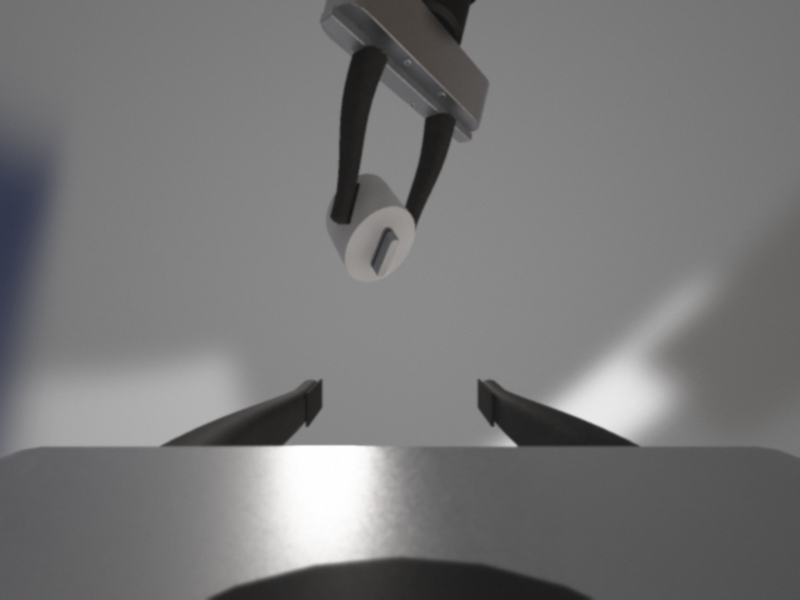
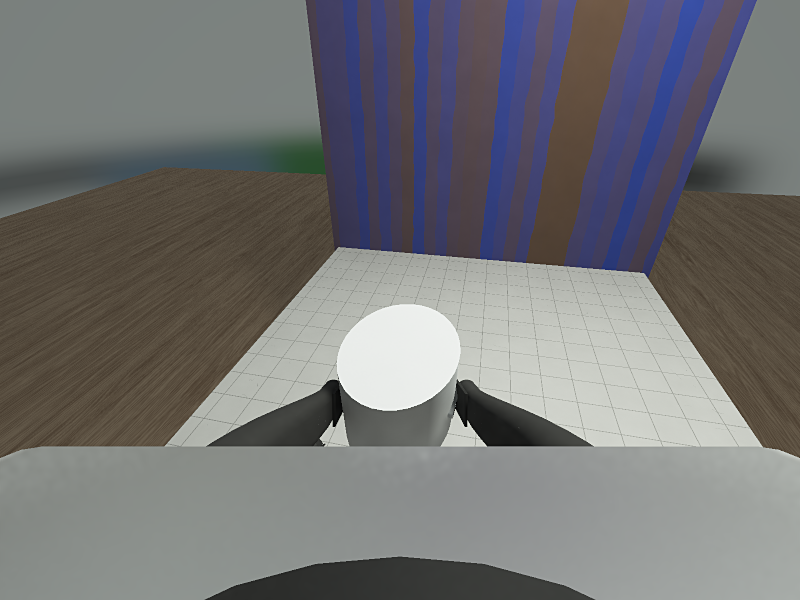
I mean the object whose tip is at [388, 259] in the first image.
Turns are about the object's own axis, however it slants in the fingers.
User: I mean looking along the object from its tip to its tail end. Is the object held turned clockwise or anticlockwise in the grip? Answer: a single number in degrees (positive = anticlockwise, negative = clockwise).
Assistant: +19

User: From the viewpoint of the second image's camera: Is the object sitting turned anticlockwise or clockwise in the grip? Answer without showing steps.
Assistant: clockwise

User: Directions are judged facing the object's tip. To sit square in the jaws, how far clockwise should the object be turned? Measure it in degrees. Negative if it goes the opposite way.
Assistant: +19

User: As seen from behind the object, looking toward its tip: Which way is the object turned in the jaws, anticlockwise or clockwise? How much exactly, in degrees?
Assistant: clockwise, 19°
